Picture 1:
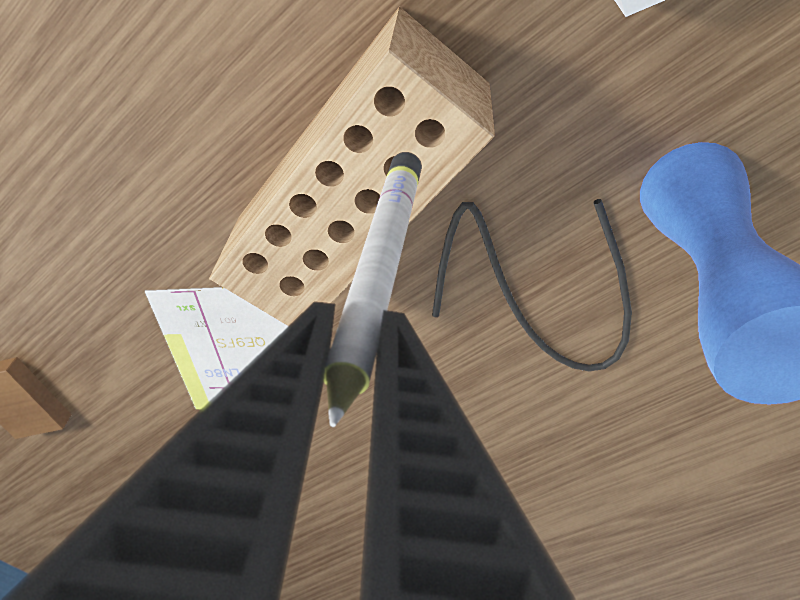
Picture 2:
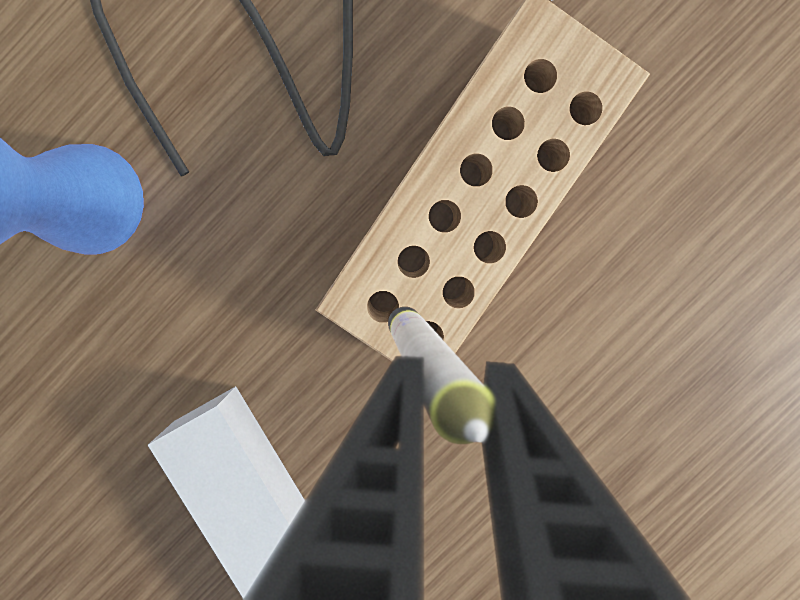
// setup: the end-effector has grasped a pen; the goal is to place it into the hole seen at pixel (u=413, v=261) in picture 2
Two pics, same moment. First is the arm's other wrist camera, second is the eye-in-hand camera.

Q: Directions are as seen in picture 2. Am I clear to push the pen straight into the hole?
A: No. Swing the pen's rear end 4 deg left, pivoting on its leading end. Shift the pen 4 mm right and 17 mm up in the image. Then push it straight in.
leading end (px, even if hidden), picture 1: [406, 164]
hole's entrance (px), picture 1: [398, 168]
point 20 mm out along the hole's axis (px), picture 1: [394, 196]
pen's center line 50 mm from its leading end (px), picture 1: [382, 251]
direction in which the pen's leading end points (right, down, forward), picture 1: [0.14, -0.61, 0.78]
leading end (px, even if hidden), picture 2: [404, 322]
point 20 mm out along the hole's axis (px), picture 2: [415, 265]
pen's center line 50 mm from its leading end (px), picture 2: [425, 354]
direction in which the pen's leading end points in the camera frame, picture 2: [-0.08, -0.09, 0.99]
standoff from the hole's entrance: 28 mm
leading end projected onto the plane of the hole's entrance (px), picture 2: [402, 310]
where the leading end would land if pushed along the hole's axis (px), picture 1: [411, 128]
